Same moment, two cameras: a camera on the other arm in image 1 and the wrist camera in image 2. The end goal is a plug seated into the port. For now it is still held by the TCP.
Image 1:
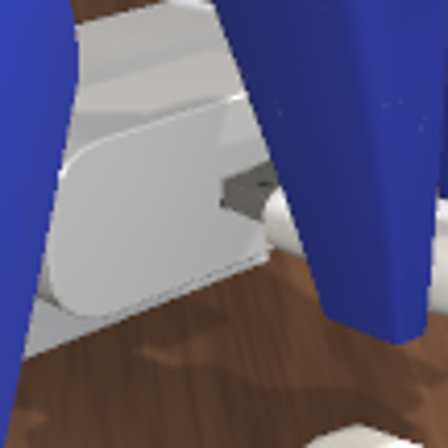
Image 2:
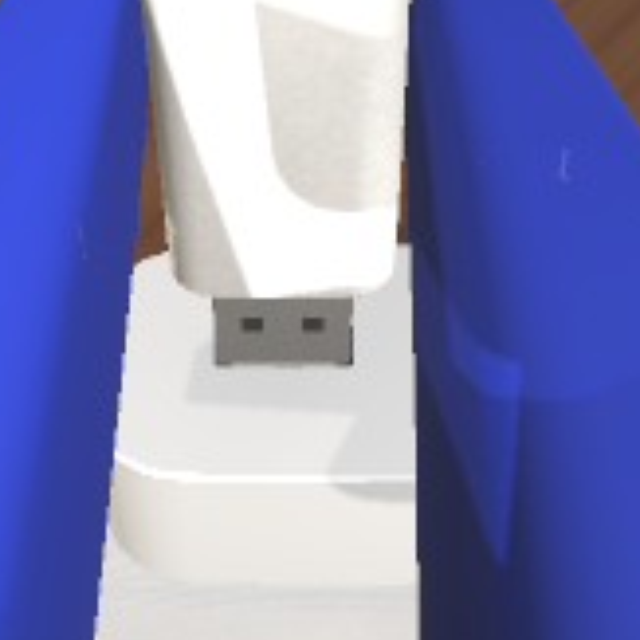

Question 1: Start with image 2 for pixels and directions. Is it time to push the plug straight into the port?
Yes. It's lined up and straight, so slide it straight in.
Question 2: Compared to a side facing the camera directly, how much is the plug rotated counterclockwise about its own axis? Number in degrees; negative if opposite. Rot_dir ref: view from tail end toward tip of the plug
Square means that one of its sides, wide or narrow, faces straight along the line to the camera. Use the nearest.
-2
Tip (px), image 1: (252, 183)
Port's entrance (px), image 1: (251, 182)
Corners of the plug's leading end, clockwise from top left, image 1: (222, 179), (280, 158), (281, 186), (222, 207)
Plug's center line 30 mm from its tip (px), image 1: (398, 239)
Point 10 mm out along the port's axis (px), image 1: (297, 200)
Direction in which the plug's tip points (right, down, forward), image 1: [-0.68, -0.21, 0.71]
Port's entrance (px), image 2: (283, 345)
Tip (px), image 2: (283, 344)
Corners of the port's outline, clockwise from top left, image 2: (216, 323), (353, 323), (353, 367), (212, 367)
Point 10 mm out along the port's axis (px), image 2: (282, 274)
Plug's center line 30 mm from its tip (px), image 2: (278, 97)
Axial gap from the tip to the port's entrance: 0.2 mm
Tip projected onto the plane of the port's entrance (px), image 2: (283, 345)
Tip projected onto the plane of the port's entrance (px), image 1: (251, 182)
